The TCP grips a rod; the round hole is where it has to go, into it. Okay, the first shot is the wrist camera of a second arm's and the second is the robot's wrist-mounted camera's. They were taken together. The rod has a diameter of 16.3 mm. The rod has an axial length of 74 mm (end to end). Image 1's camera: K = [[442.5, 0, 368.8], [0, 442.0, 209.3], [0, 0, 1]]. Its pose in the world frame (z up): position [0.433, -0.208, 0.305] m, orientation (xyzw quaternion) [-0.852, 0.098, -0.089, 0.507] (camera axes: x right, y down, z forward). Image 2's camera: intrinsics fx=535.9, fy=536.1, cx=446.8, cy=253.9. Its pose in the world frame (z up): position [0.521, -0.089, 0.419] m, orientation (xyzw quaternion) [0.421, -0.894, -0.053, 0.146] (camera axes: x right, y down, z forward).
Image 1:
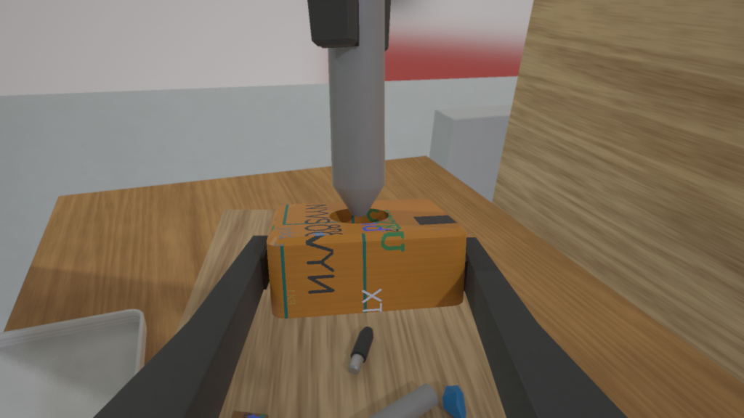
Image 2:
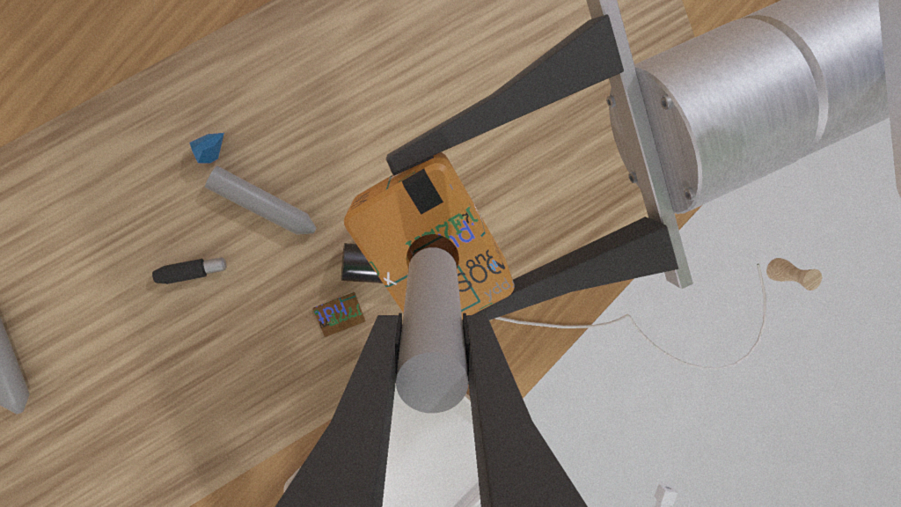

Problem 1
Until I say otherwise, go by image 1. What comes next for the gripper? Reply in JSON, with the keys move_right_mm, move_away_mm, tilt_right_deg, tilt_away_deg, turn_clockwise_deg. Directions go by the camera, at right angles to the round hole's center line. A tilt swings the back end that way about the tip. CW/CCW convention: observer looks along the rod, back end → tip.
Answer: {"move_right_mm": 0.0, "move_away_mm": 0.0, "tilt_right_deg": 0, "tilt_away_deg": 0, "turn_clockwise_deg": 0}

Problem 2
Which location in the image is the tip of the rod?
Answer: (359, 214)

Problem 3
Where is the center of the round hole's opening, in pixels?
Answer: (359, 215)

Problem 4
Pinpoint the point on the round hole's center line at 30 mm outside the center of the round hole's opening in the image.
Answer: (357, 118)

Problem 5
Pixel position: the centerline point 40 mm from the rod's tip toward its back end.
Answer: (356, 82)

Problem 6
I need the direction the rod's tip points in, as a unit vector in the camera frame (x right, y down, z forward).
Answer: [0.01, 0.97, 0.25]

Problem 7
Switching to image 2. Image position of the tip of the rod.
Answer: (432, 259)

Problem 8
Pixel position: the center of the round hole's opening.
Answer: (432, 259)

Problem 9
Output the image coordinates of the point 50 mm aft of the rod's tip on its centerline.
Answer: (432, 329)

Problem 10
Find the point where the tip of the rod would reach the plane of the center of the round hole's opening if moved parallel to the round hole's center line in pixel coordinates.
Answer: (432, 259)

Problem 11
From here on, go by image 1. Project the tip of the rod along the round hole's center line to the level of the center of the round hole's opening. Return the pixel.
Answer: (359, 215)

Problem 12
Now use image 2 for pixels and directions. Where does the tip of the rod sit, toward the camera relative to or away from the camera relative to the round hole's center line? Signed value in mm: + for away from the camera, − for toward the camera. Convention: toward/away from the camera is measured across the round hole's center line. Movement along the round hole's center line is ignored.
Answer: 0.0
